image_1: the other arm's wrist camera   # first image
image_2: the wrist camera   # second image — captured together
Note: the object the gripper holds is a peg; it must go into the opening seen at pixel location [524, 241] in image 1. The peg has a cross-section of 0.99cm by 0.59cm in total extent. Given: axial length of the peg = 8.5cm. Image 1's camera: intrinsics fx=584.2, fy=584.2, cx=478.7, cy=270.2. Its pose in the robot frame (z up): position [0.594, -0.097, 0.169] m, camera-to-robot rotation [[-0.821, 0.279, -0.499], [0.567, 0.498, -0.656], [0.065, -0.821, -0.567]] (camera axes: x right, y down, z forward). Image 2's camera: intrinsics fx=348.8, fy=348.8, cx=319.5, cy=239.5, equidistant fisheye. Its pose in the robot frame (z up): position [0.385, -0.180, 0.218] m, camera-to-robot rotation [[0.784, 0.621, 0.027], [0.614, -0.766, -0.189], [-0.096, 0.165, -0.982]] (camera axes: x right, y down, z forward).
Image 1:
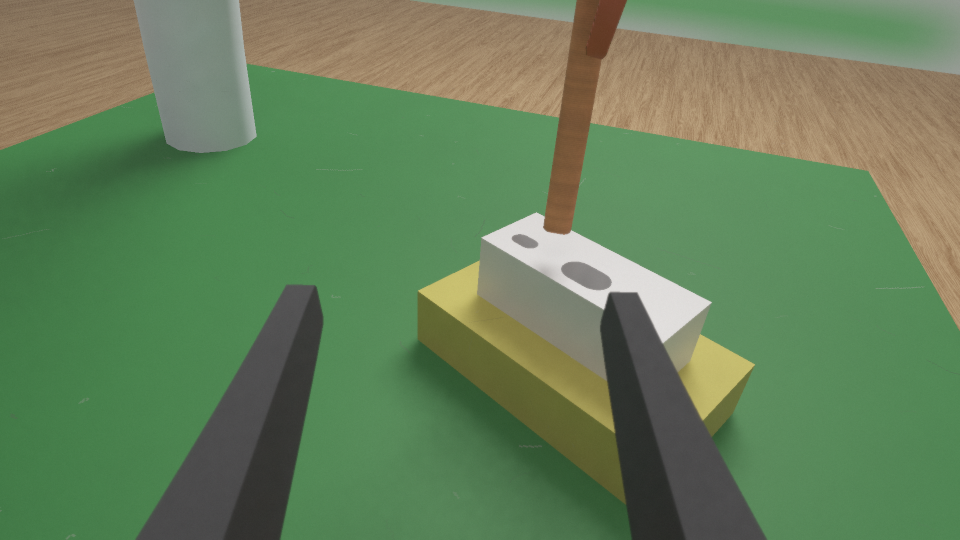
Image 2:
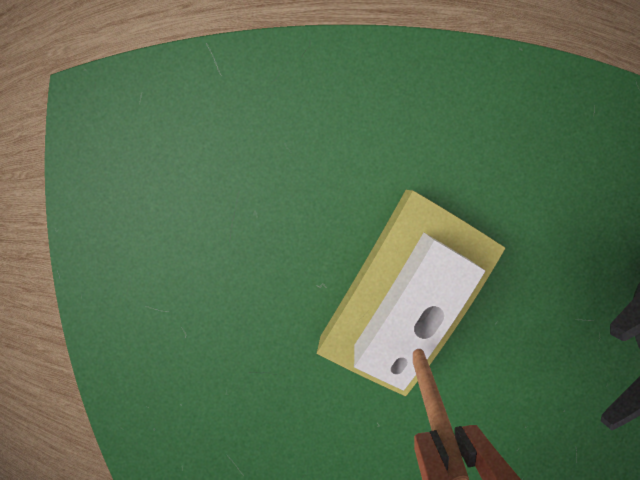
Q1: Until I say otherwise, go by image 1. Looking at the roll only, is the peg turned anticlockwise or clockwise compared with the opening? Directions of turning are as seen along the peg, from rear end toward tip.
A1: Anticlockwise
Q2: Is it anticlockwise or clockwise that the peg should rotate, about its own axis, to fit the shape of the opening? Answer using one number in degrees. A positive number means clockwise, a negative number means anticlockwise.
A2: 33
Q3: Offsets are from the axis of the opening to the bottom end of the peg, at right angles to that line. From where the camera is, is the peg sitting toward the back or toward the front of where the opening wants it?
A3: front
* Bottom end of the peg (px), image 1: (556, 230)
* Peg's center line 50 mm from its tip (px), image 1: (579, 90)
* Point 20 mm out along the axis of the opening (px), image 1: (531, 194)
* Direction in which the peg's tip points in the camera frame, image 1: [-0.07, 0.82, 0.57]
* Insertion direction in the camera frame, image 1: [-0.07, 0.82, 0.57]
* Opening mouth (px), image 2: (399, 366)
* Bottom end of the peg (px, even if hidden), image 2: (418, 356)
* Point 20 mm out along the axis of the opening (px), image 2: (403, 386)
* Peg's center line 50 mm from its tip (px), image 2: (438, 418)
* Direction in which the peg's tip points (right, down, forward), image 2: [0.10, -0.17, 0.98]
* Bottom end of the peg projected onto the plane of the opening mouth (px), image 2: (414, 346)
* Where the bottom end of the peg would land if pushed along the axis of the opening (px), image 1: (552, 257)
